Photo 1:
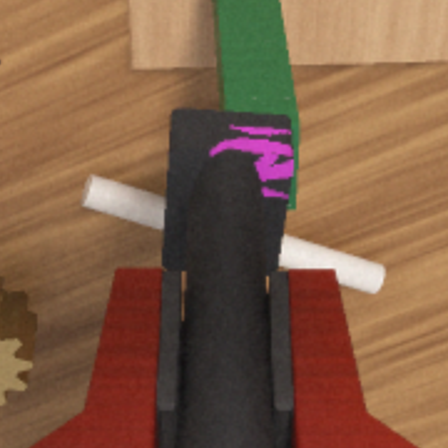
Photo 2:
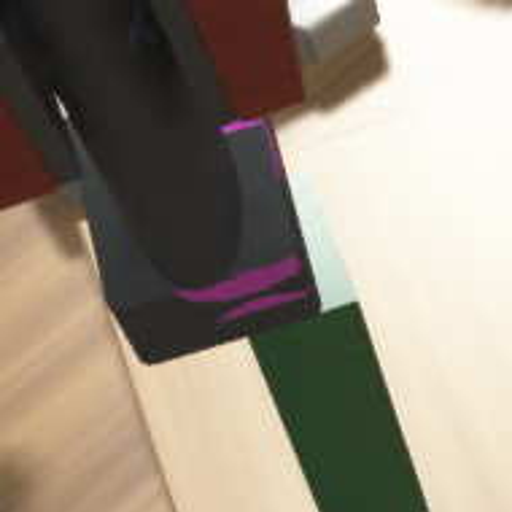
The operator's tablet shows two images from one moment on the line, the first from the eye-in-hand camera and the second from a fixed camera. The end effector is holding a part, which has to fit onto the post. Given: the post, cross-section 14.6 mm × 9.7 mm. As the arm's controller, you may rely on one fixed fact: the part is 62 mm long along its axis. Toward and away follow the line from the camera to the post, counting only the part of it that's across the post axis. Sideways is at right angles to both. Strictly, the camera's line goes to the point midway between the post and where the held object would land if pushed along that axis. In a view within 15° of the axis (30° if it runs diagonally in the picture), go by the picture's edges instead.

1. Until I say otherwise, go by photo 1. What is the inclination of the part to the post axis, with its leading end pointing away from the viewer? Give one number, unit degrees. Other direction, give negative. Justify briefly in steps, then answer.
If it were straight, the part would be seen about 38° from end-on
It's seen about 38° from end-on
Its rear end leans 38 - 38 = 0°
Final answer: 0

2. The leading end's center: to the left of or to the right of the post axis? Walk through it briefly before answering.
Leading end at (225, 172), post at (262, 169)
Gap along the axis ≈ 2.0 mm
Pushed straight on, it lands at (224, 162)
Its miss has a component of 36.9 px to the left
Scale that way ≈ 7.39 px/mm
Offset = 36.9 / 7.39 = 5.0 mm
Final answer: left

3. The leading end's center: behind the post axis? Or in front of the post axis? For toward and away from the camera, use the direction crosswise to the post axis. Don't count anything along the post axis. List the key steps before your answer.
Photo 1: leading end at (225, 172), post at (262, 169)
Photo 2: leading end at (209, 245), post at (277, 251)
Let g be the gap along the axis, d the offset away from photo 1's camera, and s the offset to the right in photo 1
s ≈ -5.0 mm
In photo 1 it looks -0.2 mm out along the axis: 0.62 g + 0.79 d + 0.02 s = -0.2
In photo 2 it looks 2.3 mm out along the axis: 0.61 g - 0.79 d + 0.07 s = 2.3
Solving: g = 2.1 mm, d = -1.8 mm
Final answer: in front

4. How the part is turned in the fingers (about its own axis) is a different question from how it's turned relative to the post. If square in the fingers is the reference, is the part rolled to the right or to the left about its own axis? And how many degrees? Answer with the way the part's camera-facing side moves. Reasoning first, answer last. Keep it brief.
Across its leading end, its midline runs from (167, 168) to (283, 175)
Square in the fingers, that would run from (167, 172) to (283, 172)
So it's rolled about 5° to the right
Final answer: right, 5°

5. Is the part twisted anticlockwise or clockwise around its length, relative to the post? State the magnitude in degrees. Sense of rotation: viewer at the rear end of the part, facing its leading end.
clockwise, 5°

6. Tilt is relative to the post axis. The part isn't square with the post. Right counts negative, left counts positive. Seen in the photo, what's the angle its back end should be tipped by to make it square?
-3°

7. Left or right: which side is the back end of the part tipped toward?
Left
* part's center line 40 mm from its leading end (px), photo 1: (225, 404)
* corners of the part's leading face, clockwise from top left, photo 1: (171, 105), (292, 113), (275, 233), (163, 226)
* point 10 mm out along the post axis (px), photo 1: (267, 217)
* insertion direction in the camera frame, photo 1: [-0.03, -0.62, 0.78]
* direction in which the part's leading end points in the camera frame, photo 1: [0.02, -0.63, 0.78]
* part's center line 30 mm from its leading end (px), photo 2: (93, 13)
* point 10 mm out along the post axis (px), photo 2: (251, 179)
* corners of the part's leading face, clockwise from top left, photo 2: (96, 176), (273, 124), (325, 316), (142, 371)
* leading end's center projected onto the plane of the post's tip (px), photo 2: (215, 259)
